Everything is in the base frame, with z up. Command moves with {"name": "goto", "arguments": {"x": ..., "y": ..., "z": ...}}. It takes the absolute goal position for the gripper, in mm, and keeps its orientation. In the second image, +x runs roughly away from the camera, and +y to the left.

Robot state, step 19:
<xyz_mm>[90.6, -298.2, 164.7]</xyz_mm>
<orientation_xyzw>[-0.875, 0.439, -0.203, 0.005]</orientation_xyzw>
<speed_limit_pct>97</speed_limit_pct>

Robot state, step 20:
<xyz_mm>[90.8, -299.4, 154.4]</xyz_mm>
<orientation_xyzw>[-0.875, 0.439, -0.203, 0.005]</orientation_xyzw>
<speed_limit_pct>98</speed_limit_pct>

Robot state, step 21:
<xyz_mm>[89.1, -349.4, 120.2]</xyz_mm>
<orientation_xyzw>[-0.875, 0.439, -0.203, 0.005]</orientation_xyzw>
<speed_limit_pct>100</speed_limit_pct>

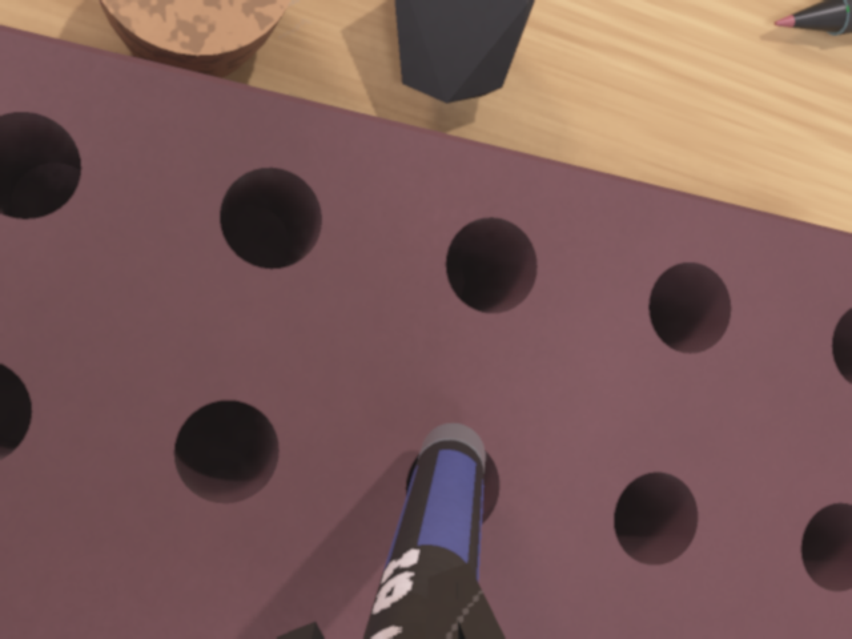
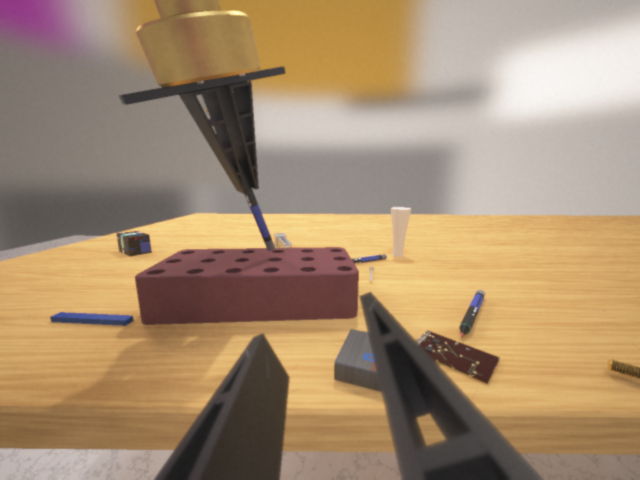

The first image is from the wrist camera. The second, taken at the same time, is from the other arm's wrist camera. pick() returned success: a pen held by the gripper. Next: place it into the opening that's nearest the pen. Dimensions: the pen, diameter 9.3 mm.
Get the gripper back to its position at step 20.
{"name": "goto", "arguments": {"x": 90.8, "y": -299.4, "z": 154.4}}
